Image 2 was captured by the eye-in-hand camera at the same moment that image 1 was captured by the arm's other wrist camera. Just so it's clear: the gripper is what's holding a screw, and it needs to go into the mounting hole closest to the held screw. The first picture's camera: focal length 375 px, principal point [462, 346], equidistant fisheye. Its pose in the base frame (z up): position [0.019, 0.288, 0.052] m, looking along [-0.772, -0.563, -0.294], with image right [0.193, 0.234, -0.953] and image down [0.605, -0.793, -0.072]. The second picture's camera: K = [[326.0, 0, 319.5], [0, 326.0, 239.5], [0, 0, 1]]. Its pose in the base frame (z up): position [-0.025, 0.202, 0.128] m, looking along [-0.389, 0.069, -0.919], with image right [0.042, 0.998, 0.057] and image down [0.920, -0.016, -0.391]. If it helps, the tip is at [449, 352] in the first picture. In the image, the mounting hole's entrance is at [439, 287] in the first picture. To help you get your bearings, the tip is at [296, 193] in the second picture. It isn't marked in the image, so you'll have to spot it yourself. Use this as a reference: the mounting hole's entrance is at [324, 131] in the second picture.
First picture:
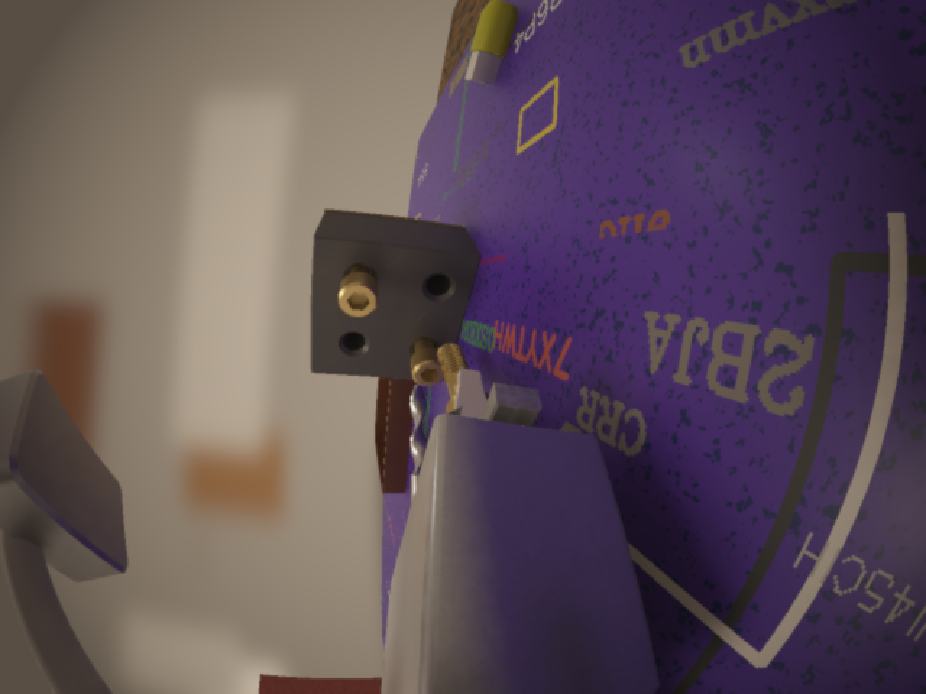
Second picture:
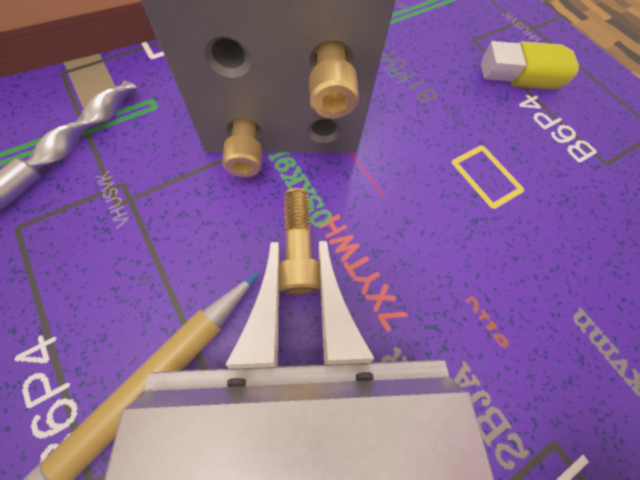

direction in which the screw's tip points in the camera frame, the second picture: [-0.06, -0.94, 0.35]

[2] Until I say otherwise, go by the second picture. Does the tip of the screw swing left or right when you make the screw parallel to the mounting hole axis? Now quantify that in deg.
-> right, 1 degree
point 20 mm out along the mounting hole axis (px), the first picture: [446, 311]
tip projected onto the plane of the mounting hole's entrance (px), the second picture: [295, 135]
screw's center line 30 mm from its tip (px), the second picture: [299, 265]

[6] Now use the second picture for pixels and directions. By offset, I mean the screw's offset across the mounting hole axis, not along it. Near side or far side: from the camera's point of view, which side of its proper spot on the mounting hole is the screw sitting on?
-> Far side

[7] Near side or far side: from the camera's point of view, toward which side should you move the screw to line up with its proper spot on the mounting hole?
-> Near side
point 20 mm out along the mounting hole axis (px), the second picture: [326, 169]
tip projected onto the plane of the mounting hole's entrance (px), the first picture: [438, 311]

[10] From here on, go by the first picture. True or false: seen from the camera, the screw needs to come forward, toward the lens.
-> True

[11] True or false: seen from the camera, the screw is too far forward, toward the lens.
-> False
